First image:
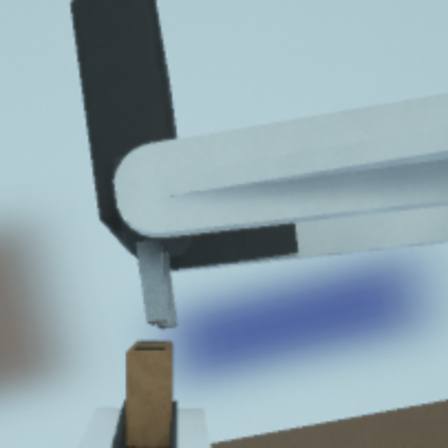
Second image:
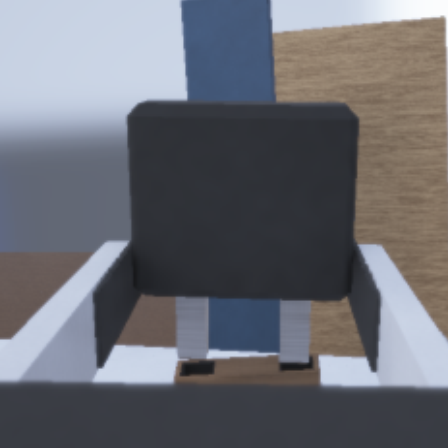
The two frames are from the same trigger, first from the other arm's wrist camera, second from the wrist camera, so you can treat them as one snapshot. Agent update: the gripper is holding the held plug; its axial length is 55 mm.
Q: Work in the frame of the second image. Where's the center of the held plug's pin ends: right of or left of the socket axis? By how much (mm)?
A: left, 0.6 mm
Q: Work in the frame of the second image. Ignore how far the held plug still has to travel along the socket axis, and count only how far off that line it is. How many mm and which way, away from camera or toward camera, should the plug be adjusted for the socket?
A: 2.3 mm away from the camera.
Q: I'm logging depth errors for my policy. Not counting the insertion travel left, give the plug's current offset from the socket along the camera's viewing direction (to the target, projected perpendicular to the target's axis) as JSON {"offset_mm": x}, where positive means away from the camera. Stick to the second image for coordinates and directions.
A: {"offset_mm": -2.3}
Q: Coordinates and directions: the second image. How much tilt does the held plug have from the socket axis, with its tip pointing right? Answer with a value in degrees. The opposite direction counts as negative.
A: -5
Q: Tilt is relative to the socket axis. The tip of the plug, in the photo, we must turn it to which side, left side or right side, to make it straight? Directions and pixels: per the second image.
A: right
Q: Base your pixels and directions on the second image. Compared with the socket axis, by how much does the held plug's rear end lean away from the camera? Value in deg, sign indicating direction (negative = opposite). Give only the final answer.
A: 8
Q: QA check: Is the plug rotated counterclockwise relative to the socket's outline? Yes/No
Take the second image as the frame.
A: No
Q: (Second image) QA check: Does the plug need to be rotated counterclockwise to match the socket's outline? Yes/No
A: Yes
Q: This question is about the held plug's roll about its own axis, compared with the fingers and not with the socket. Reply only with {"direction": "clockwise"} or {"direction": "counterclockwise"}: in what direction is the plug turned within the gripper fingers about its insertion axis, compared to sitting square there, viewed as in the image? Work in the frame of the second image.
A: {"direction": "clockwise"}
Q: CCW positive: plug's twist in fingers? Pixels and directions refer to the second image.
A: -3°
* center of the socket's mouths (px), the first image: (151, 345)
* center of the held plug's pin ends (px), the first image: (164, 326)
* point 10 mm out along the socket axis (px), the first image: (152, 291)
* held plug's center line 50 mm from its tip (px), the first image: (128, 60)
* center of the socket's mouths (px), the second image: (246, 365)
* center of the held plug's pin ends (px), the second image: (243, 358)
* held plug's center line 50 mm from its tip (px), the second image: (244, 126)
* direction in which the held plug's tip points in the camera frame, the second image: [-0.01, 0.97, 0.25]
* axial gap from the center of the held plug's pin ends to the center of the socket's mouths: 3.6 mm
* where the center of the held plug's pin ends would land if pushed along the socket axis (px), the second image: (244, 371)
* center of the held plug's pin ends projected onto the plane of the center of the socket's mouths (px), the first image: (163, 345)
